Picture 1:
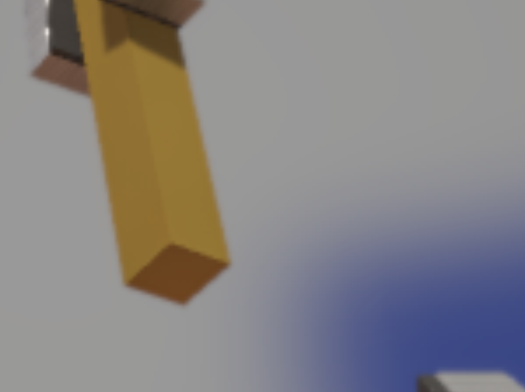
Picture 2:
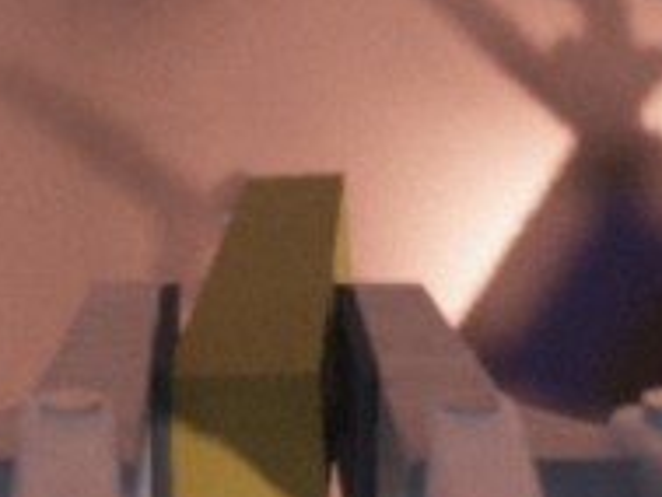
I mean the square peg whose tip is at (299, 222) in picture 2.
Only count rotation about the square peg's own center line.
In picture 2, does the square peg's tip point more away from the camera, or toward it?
away
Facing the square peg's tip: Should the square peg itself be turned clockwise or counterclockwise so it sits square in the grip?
counterclockwise
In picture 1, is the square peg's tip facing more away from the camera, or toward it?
toward
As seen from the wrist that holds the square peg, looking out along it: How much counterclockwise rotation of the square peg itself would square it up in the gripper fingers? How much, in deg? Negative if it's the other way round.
-4.2
